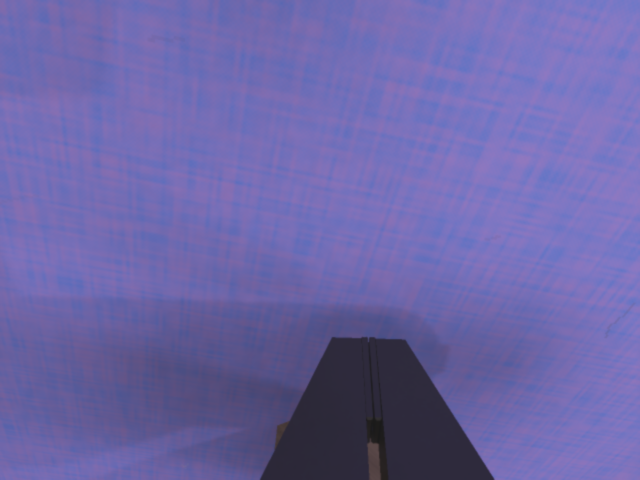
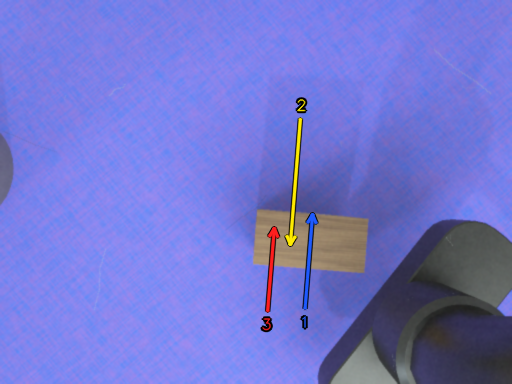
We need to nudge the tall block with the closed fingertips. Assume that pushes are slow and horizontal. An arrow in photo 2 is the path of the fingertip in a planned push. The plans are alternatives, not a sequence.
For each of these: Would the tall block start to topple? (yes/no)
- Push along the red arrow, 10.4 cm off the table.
yes
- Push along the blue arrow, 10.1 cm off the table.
yes
